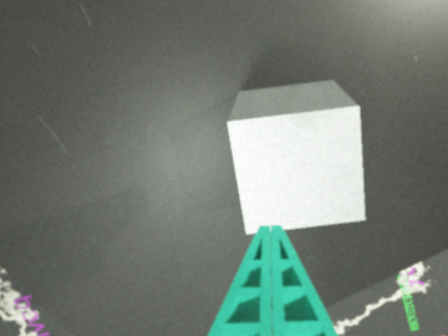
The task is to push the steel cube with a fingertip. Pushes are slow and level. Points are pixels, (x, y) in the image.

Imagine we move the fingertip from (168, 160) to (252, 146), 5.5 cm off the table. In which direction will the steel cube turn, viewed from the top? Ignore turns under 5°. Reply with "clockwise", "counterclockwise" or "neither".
clockwise
